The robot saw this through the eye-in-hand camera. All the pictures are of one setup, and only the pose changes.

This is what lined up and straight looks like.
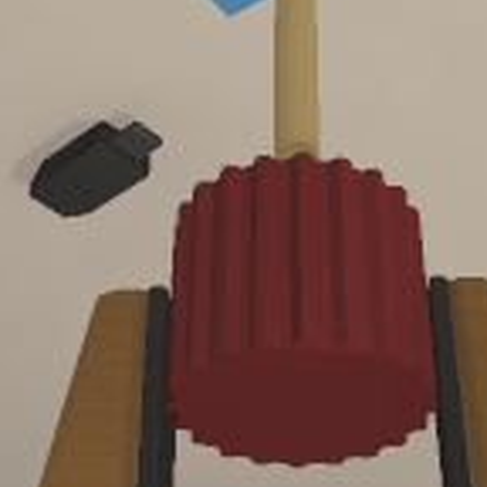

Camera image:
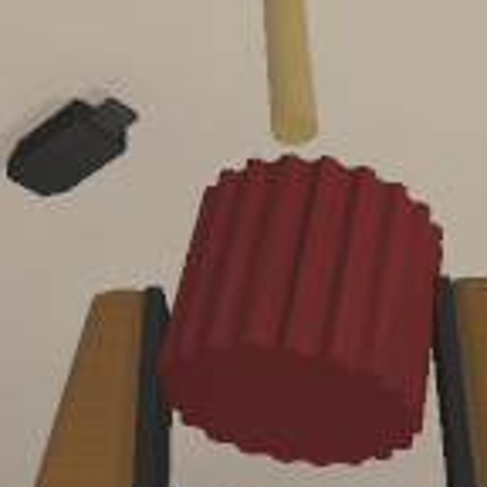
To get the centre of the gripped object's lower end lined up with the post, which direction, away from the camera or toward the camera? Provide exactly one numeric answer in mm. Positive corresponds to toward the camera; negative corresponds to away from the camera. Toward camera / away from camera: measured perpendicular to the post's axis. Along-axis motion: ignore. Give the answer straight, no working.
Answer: +0.5

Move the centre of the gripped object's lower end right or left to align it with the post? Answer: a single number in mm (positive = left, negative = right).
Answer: +1.8

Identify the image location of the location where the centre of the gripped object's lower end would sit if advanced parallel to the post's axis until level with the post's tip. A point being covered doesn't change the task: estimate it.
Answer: (310, 132)

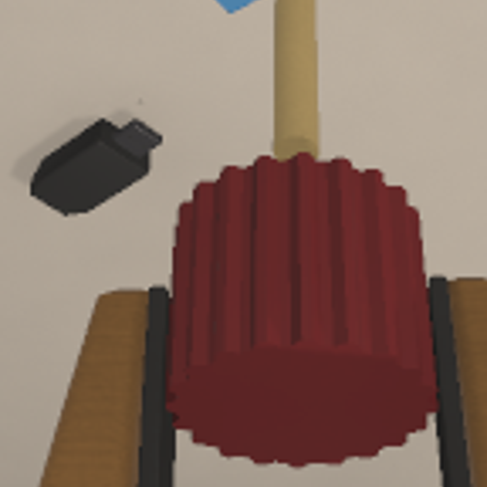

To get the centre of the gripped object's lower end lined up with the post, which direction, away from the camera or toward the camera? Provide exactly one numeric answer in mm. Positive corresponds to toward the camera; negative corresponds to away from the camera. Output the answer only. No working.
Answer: -0.1

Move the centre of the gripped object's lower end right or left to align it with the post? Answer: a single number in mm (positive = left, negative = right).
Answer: 0.0

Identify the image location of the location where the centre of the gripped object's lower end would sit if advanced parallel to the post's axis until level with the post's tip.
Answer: (296, 151)

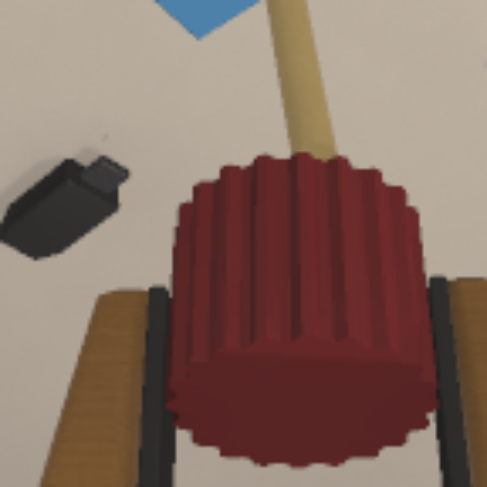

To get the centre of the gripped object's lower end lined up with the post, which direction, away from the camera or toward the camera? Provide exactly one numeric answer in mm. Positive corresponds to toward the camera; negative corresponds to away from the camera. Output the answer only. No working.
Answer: -2.1

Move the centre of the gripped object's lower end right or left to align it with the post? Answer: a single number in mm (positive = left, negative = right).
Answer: -3.3

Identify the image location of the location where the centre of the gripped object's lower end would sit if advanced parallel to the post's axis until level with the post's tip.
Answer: (283, 151)

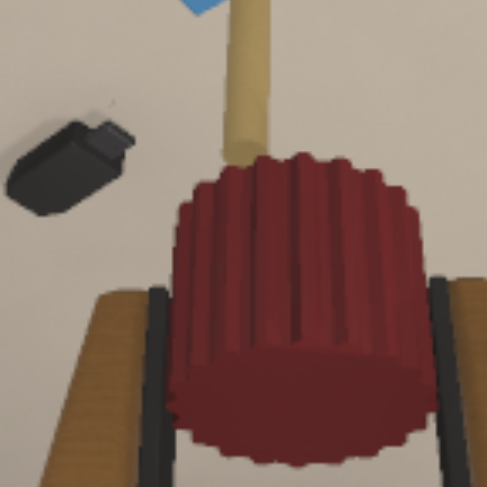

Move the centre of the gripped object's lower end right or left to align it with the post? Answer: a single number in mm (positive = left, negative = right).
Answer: +5.7

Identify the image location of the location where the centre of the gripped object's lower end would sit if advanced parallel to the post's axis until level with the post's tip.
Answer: (296, 154)

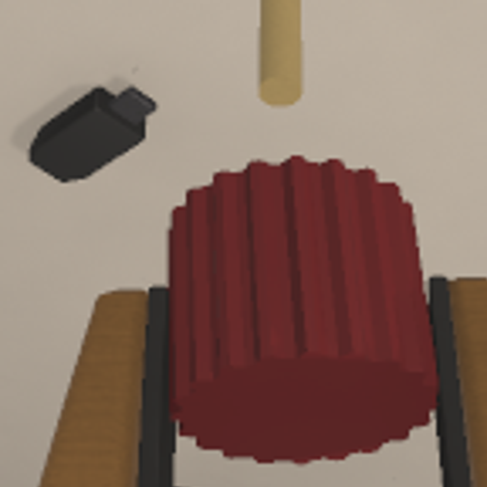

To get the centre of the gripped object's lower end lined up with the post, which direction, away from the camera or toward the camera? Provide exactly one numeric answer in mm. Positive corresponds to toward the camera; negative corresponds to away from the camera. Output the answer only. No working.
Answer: -1.2

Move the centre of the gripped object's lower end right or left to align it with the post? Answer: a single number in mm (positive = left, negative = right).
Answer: +1.1

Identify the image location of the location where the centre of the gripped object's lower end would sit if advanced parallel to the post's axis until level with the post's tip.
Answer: (290, 84)
